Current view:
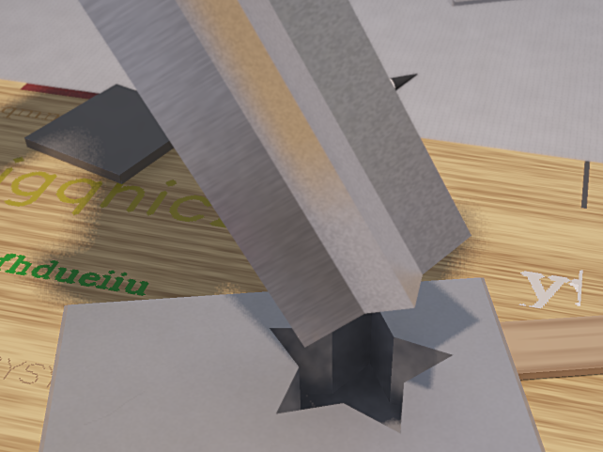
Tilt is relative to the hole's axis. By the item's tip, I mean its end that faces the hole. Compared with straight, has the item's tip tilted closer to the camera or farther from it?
Closer to the camera.
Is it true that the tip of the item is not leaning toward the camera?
No
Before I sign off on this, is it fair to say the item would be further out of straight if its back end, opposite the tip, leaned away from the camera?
Yes
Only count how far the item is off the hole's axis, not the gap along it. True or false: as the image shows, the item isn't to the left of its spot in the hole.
True
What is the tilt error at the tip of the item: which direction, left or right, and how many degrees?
Right, 30.6°
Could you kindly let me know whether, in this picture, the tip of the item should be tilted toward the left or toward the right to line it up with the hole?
The tip should be tilted toward the left.
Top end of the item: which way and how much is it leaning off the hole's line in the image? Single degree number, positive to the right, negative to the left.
-30.6°
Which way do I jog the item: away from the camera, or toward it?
toward
